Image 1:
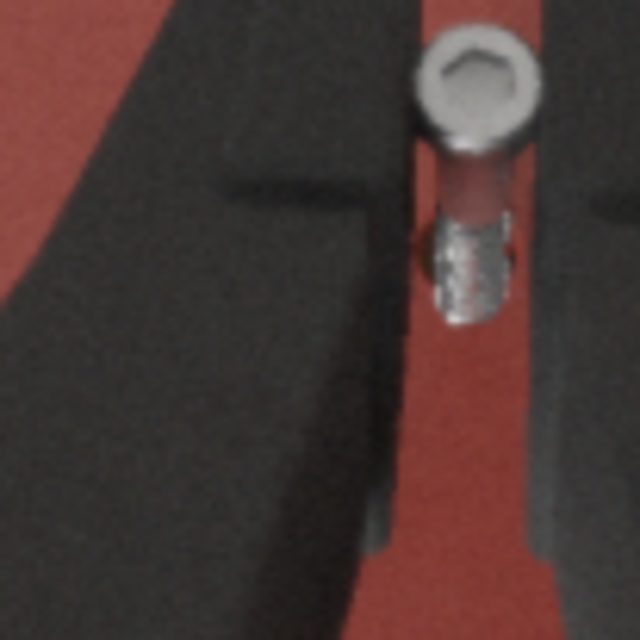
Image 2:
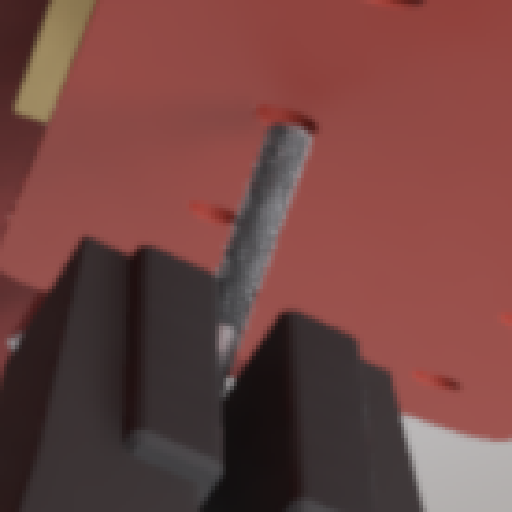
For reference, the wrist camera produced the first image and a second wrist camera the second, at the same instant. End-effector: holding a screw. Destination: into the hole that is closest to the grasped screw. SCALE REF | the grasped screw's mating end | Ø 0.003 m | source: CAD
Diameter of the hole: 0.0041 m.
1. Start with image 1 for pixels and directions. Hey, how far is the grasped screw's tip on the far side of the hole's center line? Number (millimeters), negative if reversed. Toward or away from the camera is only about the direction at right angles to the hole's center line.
-2

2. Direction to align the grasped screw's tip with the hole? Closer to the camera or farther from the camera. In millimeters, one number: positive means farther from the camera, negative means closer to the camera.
2
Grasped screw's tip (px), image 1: [469, 291]
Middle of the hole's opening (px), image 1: [467, 248]
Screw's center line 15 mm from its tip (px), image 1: [474, 178]
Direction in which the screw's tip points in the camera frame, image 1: [-0.01, 0.37, 0.93]
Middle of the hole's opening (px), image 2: [285, 120]
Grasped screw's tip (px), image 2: [290, 132]
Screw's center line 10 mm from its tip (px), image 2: [239, 275]
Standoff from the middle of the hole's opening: 1 mm
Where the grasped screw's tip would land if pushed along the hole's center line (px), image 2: [296, 111]
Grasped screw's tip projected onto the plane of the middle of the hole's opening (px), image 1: [470, 301]

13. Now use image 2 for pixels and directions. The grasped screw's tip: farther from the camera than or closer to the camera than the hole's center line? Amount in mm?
2 mm closer

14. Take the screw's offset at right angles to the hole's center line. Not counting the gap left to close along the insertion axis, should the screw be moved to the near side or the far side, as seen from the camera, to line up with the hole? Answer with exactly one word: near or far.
far

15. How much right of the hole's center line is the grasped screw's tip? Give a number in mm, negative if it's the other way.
1

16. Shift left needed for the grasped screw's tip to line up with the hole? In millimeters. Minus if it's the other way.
1
